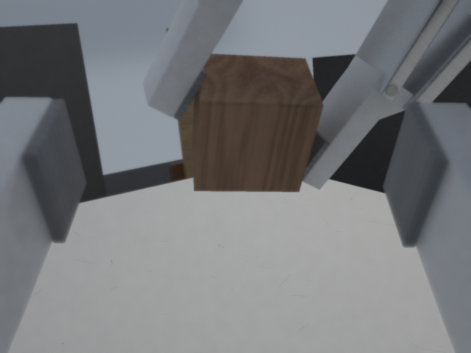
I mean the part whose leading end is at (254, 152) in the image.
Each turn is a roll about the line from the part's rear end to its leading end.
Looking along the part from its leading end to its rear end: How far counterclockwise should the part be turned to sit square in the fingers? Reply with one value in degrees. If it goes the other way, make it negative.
-30
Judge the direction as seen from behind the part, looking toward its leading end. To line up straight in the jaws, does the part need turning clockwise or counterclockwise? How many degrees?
30° counterclockwise
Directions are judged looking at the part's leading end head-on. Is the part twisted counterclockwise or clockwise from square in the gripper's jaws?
counterclockwise
